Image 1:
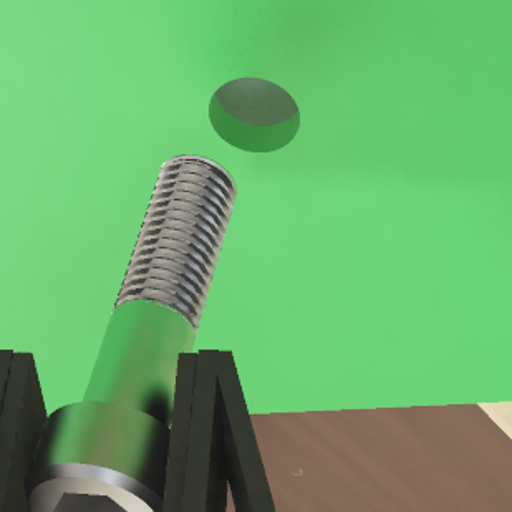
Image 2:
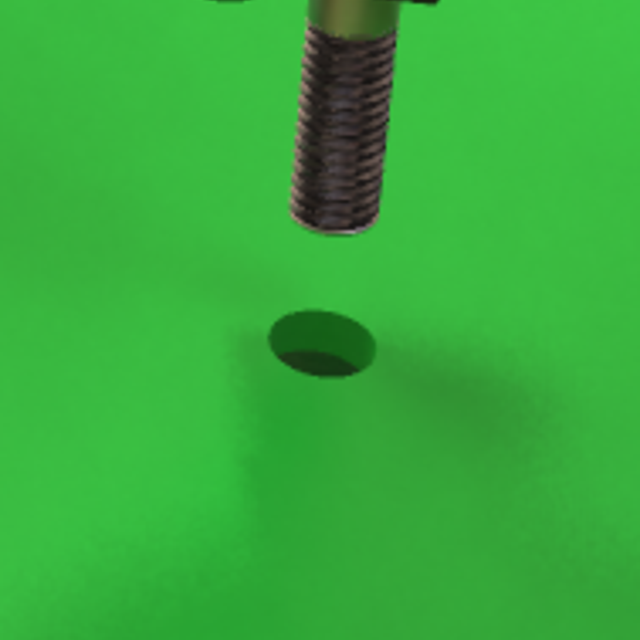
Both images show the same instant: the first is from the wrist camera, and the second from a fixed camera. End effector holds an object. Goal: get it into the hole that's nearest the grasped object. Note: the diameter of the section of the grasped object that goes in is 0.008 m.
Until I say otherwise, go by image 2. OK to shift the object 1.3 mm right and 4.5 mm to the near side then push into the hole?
No. Swing the object's rear end 5° right and 6° to the near side, pivoting on its leading end. Then make that move, and guide it straight in.
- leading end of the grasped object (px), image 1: [198, 182]
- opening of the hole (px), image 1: [254, 115]
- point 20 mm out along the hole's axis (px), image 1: [237, 243]
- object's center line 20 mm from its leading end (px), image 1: [152, 331]
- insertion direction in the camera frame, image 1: [-0.03, -0.77, 0.63]
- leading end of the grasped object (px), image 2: [333, 215]
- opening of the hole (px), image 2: [322, 343]
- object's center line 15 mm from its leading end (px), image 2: [348, 65]
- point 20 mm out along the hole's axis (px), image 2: [360, 161]
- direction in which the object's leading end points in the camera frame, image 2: [-0.19, 0.88, 0.45]
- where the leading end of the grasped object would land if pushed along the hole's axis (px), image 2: [314, 310]
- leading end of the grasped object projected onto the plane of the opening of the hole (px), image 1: [209, 117]

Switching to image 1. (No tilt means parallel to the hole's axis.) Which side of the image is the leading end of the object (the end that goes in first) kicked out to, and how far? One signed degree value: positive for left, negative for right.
-6°

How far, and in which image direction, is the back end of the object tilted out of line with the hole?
6° to the left

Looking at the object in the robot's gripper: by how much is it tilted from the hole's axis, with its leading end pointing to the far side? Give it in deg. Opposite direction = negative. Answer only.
-5

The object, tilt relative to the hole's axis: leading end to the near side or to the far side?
near side
